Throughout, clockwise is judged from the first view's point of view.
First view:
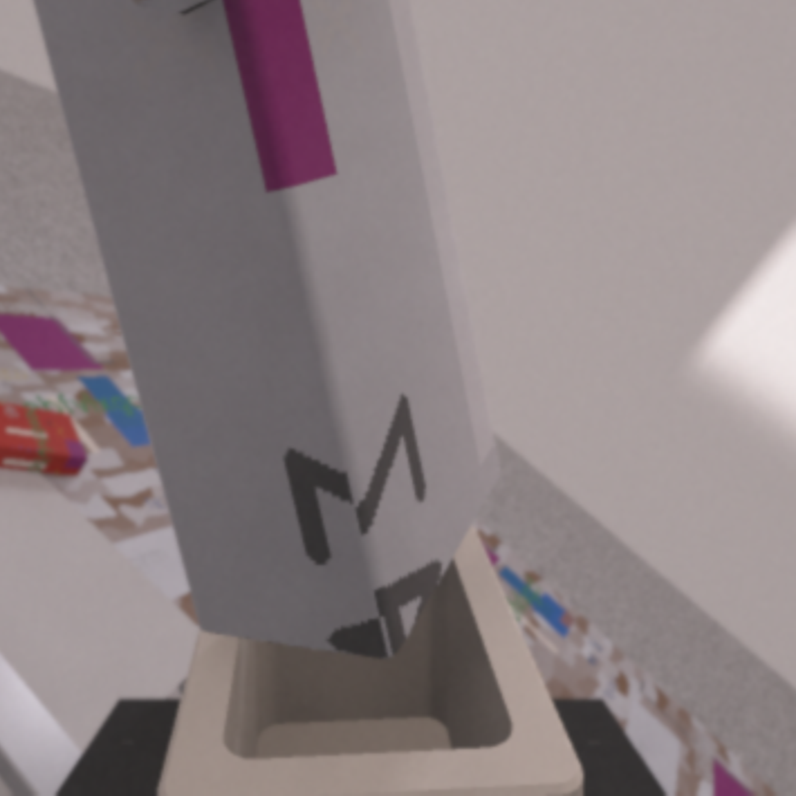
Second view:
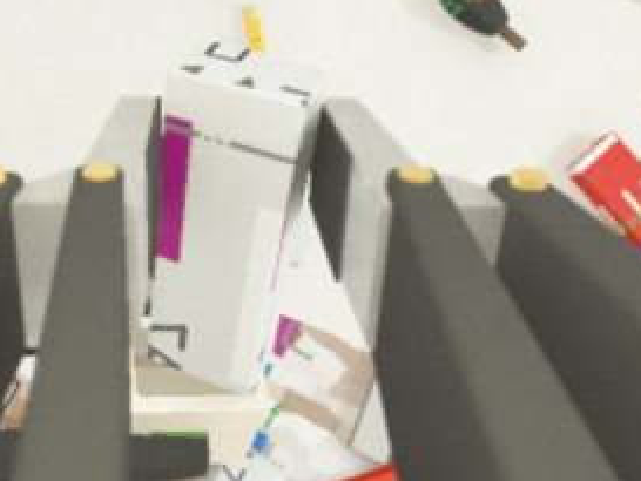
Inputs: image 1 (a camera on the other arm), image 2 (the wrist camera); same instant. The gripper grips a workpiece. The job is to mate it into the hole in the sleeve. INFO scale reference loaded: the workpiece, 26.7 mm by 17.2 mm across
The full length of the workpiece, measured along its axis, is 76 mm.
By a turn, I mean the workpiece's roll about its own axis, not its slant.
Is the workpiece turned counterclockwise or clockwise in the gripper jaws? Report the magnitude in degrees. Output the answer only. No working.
Clockwise, 23 degrees

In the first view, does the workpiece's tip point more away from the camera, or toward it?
Away
